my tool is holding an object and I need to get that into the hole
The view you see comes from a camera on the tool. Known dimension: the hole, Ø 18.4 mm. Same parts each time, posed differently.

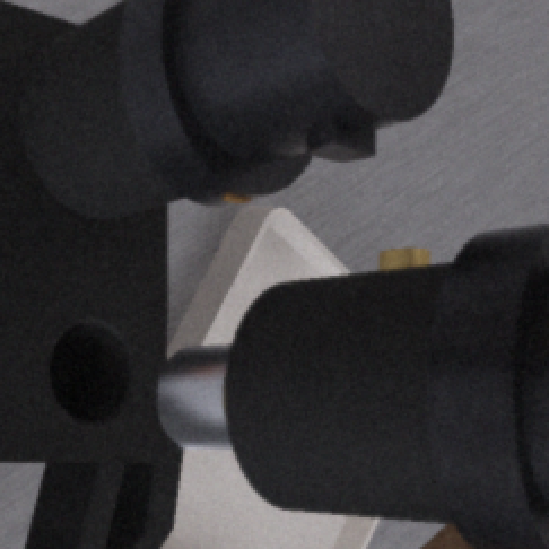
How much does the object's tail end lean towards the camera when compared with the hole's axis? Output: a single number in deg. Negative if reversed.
-7

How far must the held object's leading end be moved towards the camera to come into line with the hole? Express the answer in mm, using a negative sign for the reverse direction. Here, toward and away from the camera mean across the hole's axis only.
0.2

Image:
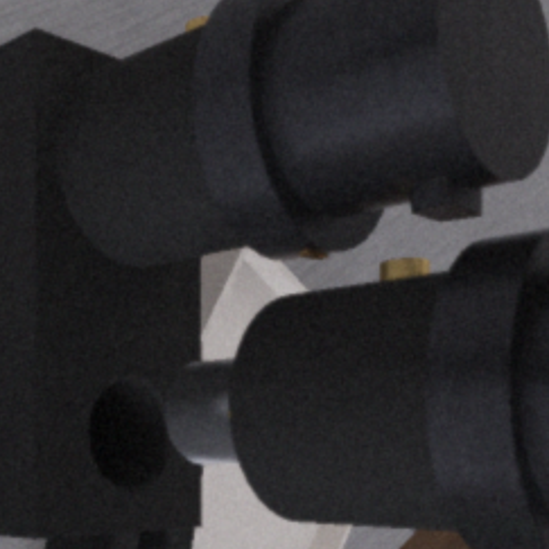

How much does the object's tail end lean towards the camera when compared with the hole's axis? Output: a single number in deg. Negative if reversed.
0

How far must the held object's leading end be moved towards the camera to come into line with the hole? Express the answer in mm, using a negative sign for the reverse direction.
4.9

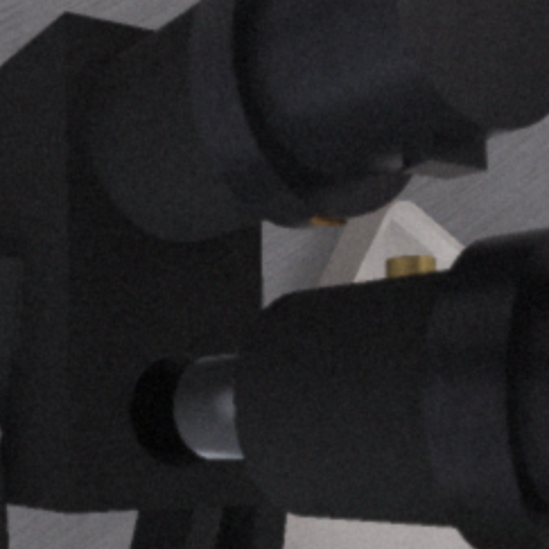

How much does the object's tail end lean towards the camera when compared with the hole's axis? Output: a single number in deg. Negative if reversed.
-12

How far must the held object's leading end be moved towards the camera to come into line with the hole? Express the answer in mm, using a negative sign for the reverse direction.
2.7

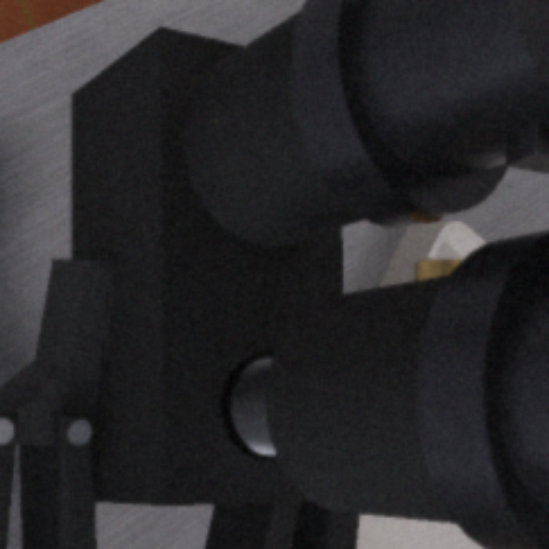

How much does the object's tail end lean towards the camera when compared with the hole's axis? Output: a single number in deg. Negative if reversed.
-1

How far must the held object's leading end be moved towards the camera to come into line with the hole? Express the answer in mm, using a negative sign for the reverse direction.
0.1

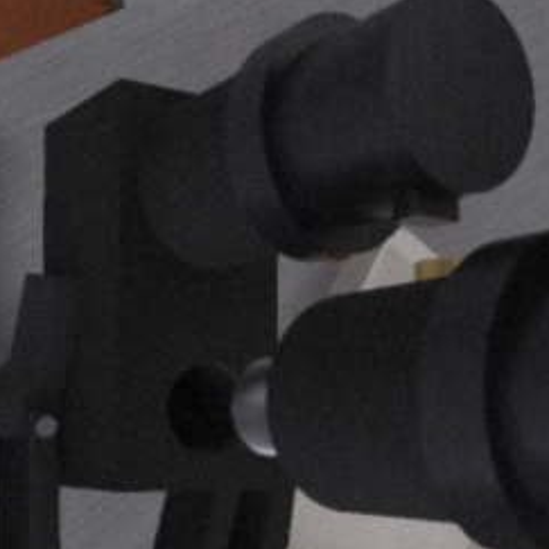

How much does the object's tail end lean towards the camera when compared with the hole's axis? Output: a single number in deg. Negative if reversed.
0

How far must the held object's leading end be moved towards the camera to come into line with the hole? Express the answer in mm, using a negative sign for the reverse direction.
-7.0

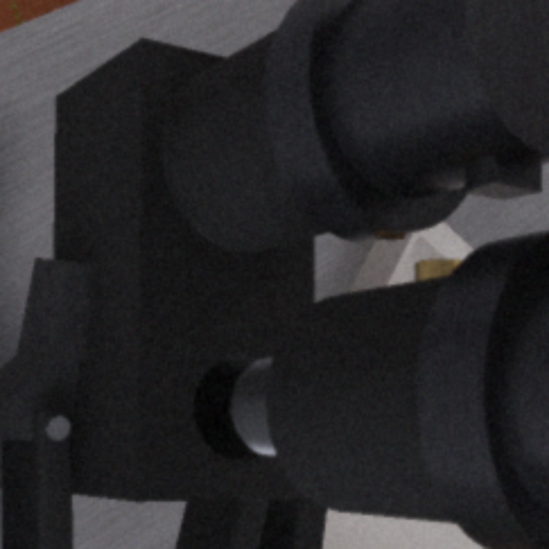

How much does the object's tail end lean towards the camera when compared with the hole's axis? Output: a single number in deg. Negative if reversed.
0

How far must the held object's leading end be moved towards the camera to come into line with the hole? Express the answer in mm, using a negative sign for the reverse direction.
0.0

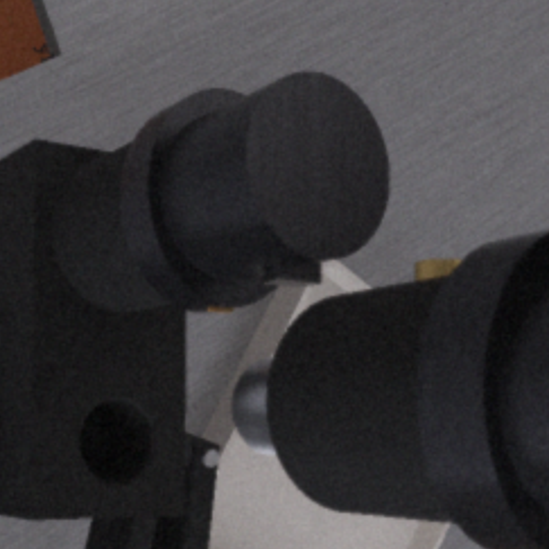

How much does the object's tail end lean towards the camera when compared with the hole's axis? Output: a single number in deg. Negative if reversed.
1

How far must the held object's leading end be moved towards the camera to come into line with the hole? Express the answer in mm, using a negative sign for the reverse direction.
-0.1

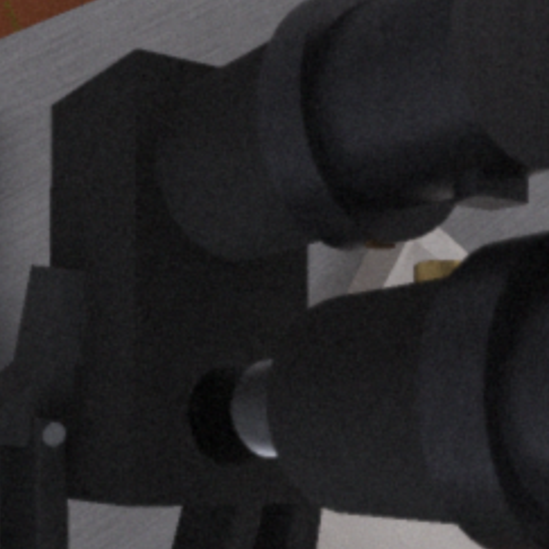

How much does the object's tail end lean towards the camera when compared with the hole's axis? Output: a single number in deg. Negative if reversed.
0

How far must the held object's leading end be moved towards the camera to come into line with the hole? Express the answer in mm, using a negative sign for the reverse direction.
0.0
